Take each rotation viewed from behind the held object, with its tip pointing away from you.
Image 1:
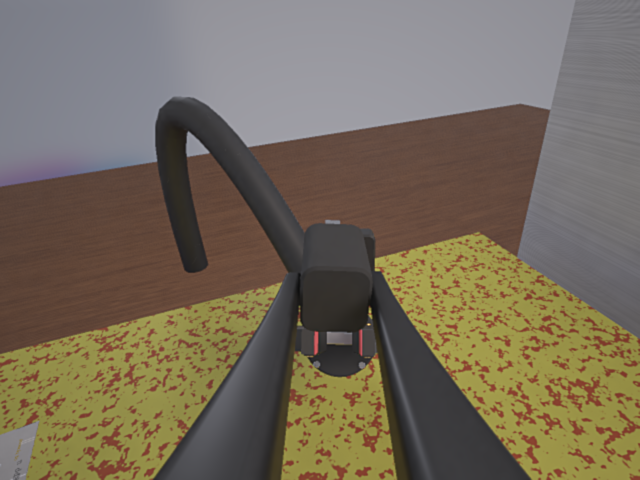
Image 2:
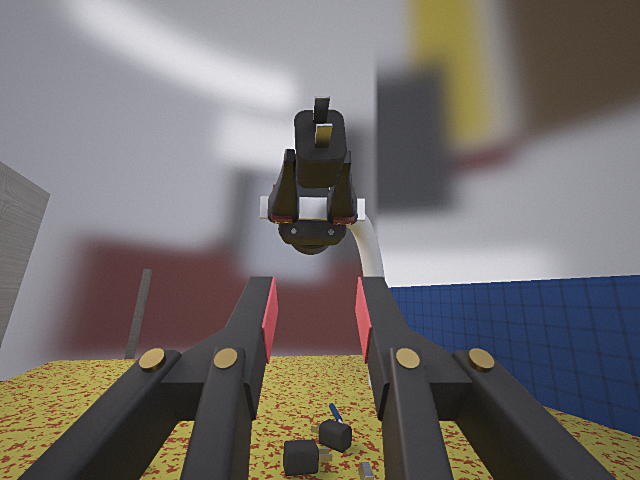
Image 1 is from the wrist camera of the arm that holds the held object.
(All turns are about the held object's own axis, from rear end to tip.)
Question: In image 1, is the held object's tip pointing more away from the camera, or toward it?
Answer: away

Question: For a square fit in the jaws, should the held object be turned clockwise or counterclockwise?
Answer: counterclockwise

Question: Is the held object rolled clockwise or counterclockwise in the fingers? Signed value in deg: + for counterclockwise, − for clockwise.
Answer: -5
